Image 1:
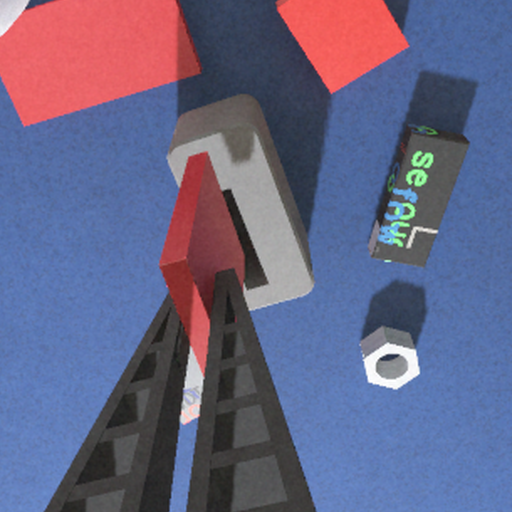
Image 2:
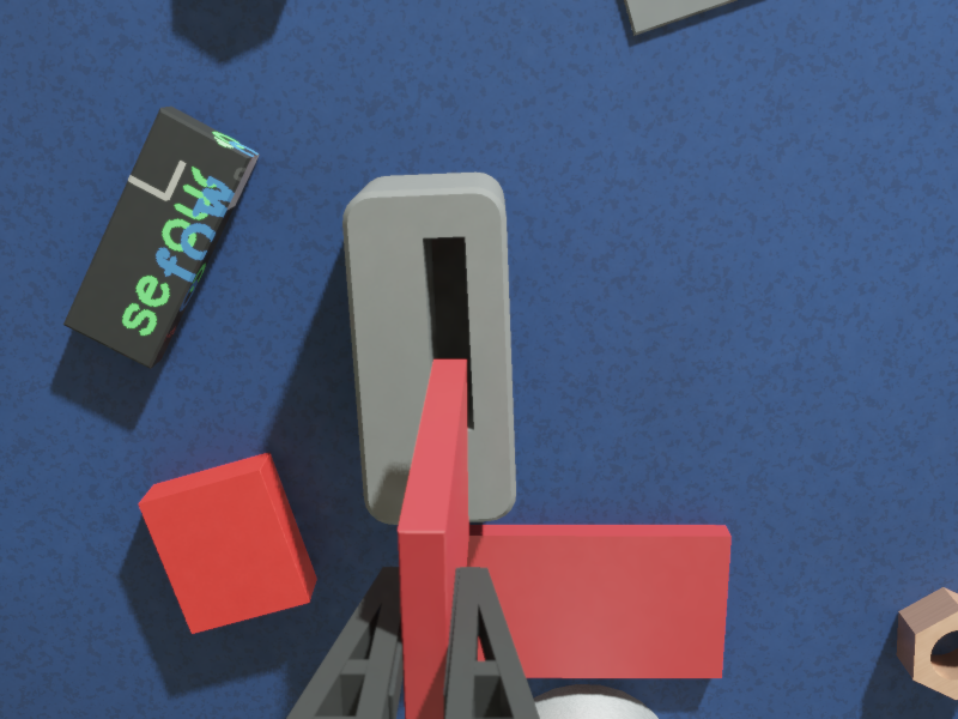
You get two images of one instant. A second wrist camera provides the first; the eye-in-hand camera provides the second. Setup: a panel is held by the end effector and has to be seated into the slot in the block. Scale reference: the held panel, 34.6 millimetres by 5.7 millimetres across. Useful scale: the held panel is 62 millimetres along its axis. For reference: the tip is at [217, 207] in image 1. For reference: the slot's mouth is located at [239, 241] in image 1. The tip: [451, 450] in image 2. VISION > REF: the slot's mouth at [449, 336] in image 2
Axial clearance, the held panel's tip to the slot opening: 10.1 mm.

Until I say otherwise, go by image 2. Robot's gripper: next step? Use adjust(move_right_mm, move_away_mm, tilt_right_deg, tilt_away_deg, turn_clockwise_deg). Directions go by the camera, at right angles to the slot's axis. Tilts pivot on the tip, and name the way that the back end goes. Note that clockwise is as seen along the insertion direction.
adjust(-3.0, -18.1, 1, -4, -2)
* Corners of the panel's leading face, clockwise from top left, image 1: [188, 156], [207, 150], [244, 255], [226, 260]
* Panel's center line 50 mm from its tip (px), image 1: [205, 302]
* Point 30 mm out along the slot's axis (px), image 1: [236, 298]
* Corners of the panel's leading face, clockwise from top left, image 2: [433, 358], [466, 358], [468, 537], [438, 537]
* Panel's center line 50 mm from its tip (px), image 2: [432, 604]
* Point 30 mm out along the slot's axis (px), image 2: [441, 384]
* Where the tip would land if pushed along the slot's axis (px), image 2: [453, 431]
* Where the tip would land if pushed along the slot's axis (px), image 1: [218, 191]
